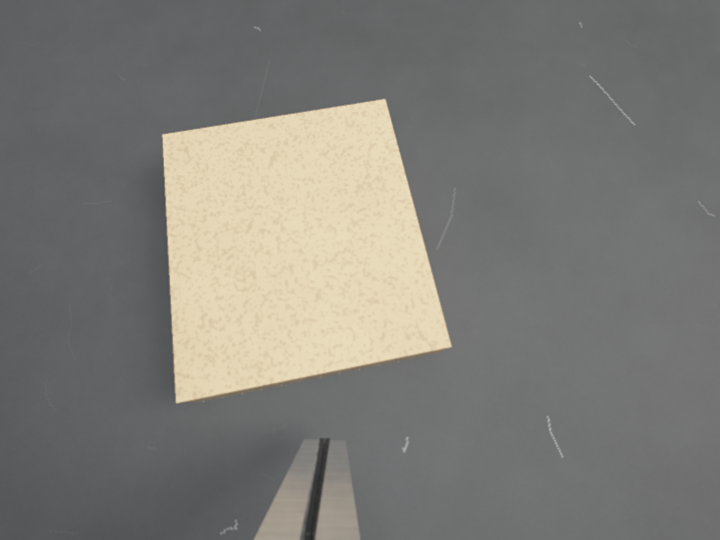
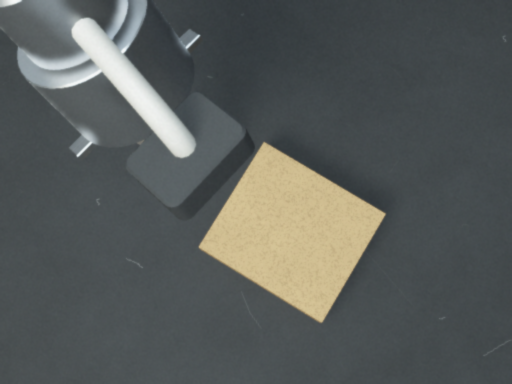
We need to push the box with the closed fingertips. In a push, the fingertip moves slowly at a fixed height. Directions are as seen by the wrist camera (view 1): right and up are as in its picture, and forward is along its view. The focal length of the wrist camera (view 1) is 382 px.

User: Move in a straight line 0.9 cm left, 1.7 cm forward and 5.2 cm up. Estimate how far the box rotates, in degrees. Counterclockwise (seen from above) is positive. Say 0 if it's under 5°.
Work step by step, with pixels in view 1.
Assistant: The push goes from (325, 444) to (303, 278).
In view 1, it goes mostly up.
The center of mass is at (298, 242). Projected to the push's height, it's at (296, 237).
The push's line passes through the center of mass.
Pushing up, through the center of mass, slides it with almost no turn.
Answer: 0

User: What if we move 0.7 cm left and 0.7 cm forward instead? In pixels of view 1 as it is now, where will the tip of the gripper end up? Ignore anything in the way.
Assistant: (305, 435)

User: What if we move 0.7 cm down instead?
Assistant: (325, 466)
